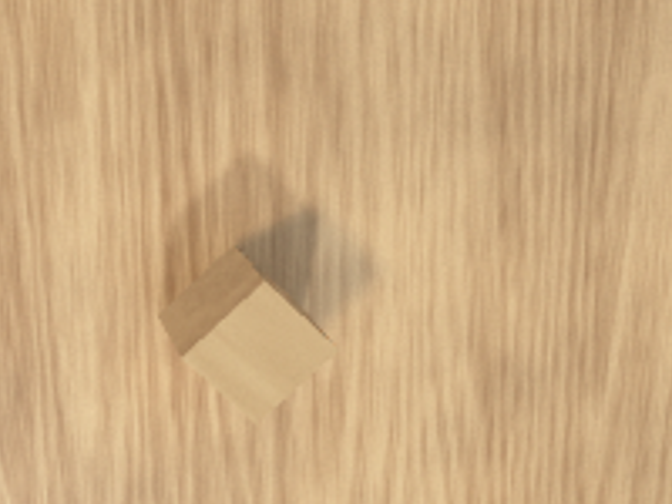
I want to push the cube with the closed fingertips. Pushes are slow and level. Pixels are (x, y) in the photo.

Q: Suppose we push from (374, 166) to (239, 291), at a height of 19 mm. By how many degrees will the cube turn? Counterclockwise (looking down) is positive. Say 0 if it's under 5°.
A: 32
